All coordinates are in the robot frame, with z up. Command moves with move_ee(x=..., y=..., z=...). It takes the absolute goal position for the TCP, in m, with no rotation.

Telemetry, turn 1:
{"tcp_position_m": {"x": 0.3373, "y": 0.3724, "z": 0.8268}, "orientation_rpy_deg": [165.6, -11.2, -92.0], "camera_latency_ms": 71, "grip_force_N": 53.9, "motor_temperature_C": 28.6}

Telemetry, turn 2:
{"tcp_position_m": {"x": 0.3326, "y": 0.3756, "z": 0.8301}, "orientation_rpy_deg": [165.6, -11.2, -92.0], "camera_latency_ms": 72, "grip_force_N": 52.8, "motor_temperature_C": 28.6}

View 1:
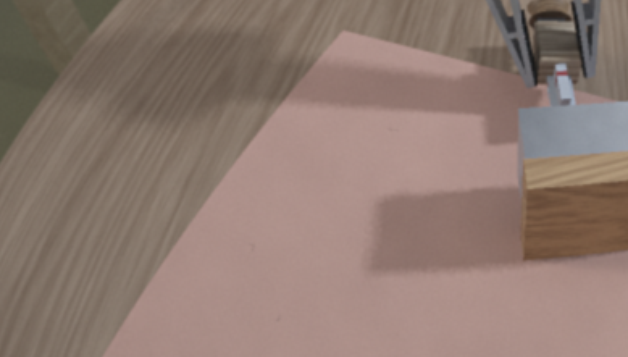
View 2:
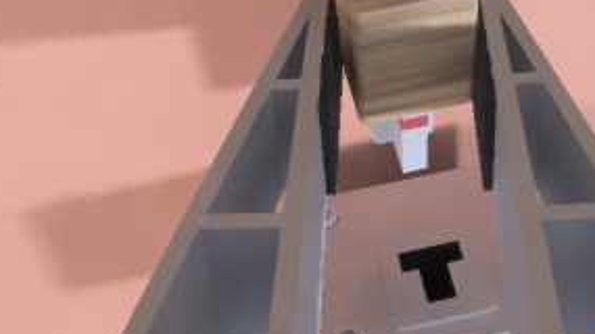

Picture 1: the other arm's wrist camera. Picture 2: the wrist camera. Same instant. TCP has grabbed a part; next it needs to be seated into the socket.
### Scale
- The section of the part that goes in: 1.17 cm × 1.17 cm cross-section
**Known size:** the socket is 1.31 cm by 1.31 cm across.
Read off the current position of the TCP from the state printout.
{"x": 0.3326, "y": 0.3756, "z": 0.8301}

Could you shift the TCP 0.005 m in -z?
move_ee(x=0.3326, y=0.3756, z=0.8251)
